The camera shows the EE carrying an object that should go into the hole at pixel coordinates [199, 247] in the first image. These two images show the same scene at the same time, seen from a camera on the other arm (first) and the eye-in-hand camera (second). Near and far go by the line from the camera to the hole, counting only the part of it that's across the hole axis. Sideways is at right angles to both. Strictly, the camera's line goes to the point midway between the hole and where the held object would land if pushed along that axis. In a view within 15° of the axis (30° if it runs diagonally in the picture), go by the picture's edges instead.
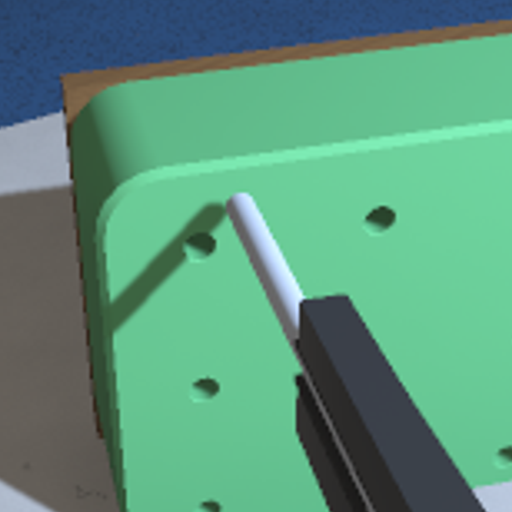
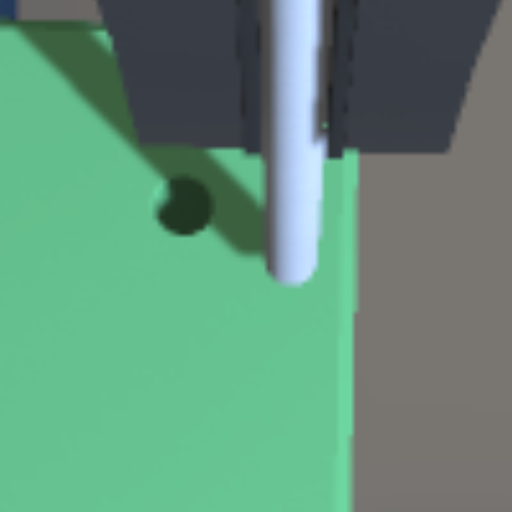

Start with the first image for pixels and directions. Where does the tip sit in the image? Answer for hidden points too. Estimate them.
(238, 203)

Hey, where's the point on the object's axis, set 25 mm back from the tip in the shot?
(286, 300)

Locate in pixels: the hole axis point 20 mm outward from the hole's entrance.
(231, 324)

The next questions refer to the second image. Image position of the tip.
(290, 261)

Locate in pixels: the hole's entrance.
(183, 204)

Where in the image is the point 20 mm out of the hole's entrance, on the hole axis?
(172, 128)

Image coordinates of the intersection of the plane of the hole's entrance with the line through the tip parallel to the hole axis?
(290, 271)

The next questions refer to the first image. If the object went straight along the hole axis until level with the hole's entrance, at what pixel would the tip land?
(233, 192)

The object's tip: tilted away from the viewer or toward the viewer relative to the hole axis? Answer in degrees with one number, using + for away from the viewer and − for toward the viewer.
0

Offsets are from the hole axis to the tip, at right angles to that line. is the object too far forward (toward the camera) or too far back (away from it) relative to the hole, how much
too far forward, 6.9 mm

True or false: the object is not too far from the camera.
True
